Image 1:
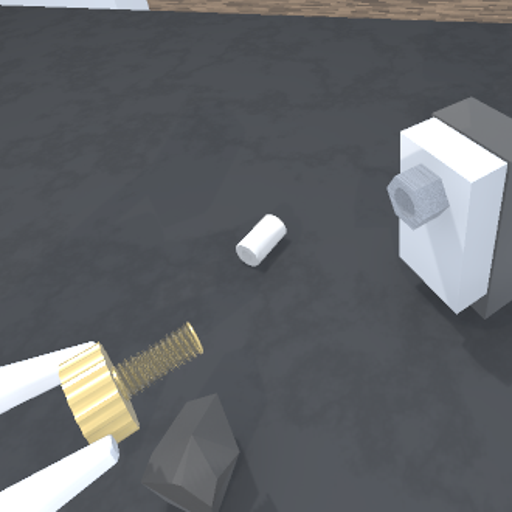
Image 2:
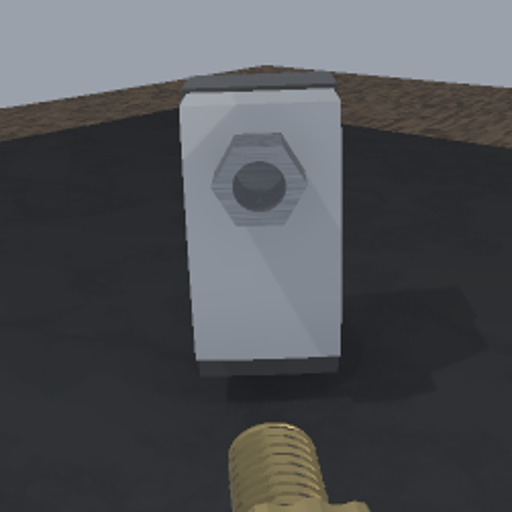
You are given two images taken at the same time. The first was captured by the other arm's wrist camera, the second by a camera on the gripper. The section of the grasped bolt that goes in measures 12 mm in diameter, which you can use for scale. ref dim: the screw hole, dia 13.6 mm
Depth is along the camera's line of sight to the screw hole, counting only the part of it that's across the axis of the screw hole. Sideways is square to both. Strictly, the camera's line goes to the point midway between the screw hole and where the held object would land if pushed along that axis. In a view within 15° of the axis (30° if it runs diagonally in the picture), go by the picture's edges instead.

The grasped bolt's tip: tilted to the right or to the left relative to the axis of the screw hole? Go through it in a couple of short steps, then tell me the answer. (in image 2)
Tip at (271,453)
10 mm back along its center line: (278,500)
If it were straight, that would be at (272,501)
The difference has a component of 6.8 px to the right
At about 8.11 px/mm, that's 6.8 / 8.11 = 0.8 mm
Its rear end leans asin(0.8 / 10) = 5° that way, so its tip points to the left
So: left
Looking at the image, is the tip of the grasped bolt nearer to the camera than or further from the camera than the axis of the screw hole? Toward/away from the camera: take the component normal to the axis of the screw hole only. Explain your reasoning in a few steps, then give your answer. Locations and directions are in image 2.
Image 2: tip at (271,453), screw hole at (259,187)
Image 1: tip at (196,336), screw hole at (404,203)
Let g be the gap along the axis, d the offset away from image 2's camera, and s the offset to the right in image 2
s ≈ 1.5 mm
In image 2 it looks 37.5 mm out along the axis: 0.31 g + 0.95 d - 0.01 s = 37.5
In image 1 it looks 82.5 mm out along the axis: 0.89 g + 0.35 d - 0.3 s = 82.5
Solving: g = 89.1 mm, d = 10.4 mm
So: further
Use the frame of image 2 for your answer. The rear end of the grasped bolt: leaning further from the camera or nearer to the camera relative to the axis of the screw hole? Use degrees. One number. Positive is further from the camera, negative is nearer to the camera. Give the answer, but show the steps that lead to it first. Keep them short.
If it were straight, the grasped bolt would be seen about 40° from end-on
It's seen about 40° from end-on
Its rear end leans 40 - 40 = 0°
So: 0
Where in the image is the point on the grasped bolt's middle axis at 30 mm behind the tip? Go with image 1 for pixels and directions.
(101,395)
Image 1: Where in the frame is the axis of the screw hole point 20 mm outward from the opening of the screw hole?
(364,223)
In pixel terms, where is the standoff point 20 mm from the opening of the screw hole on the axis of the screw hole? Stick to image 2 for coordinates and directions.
(259,214)
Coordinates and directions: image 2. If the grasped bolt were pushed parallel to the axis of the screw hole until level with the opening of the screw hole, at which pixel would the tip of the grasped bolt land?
(265,225)
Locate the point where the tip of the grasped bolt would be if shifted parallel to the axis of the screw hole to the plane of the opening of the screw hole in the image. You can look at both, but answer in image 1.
(406,223)
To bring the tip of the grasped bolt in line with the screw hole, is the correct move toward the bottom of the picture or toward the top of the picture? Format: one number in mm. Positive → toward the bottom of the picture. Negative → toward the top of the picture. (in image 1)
-7.7
